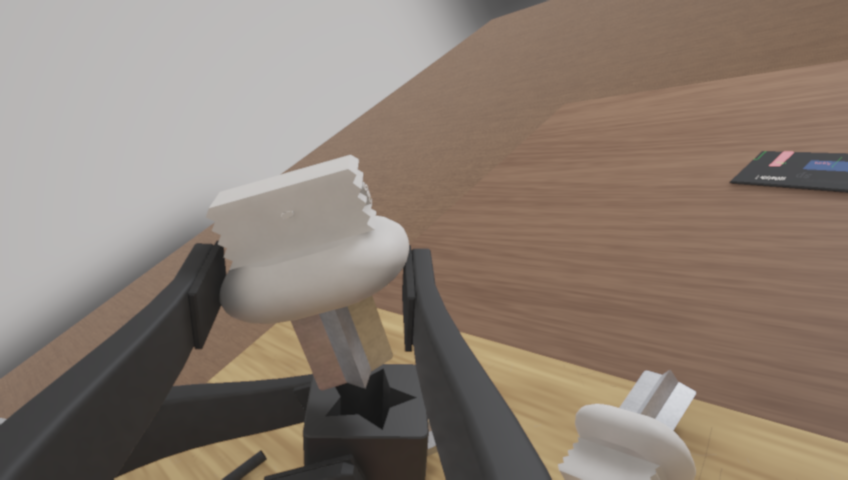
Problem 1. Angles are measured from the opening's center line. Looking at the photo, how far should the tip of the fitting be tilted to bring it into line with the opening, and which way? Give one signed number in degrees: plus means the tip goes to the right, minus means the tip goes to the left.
-18.3°
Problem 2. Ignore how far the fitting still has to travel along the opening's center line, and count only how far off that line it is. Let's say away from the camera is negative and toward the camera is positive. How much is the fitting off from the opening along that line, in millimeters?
+2.4 mm
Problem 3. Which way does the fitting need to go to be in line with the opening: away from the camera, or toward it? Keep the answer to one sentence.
It needs to go away from the camera.
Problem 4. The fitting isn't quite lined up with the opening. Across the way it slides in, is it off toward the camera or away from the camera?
toward
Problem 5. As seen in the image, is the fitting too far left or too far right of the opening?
Too far left
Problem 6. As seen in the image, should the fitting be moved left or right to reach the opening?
Right
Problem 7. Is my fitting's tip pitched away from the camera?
No.
